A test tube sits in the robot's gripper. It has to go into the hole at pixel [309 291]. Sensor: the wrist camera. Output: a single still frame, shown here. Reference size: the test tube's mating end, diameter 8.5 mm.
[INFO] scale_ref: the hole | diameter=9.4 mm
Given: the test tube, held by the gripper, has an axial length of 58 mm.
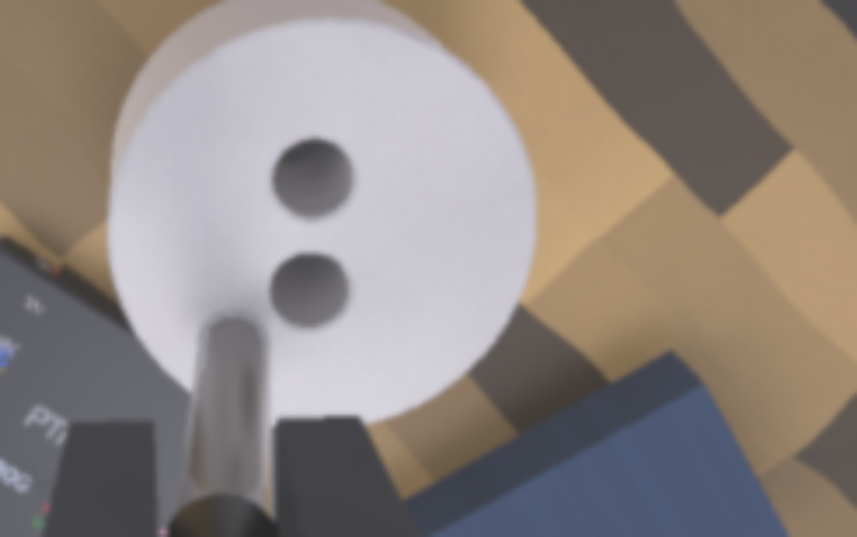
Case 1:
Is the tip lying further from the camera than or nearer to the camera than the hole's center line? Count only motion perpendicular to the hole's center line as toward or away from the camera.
Further
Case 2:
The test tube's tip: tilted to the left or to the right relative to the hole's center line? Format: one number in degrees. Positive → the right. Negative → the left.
5
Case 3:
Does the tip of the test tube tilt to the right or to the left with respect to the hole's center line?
Right
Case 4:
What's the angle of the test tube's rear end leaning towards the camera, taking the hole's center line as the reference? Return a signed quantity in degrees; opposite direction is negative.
1
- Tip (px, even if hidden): (233,340)
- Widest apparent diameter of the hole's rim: 80 px
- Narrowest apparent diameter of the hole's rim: 75 px
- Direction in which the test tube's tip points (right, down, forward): [0.05, -0.29, 0.95]
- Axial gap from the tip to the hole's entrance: 0 mm
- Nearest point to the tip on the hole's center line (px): (310,293)
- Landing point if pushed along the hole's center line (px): (233,339)
